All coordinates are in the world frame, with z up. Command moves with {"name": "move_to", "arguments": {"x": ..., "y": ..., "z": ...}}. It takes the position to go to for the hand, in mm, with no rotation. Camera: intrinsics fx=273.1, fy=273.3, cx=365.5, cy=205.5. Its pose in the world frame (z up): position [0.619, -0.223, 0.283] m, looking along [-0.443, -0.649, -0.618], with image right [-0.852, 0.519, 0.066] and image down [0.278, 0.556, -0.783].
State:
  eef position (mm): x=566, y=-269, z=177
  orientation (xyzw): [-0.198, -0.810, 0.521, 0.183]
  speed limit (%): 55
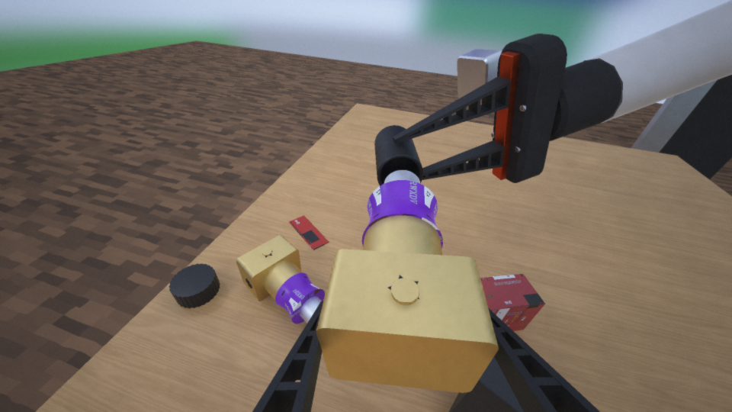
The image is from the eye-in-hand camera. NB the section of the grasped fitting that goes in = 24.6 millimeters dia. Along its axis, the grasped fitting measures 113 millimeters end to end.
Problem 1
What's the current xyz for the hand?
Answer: x=566, y=-269, z=177

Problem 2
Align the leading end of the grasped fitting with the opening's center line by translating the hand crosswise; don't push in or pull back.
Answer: {"name": "move_to", "arguments": {"x": 566, "y": -269, "z": 177}}
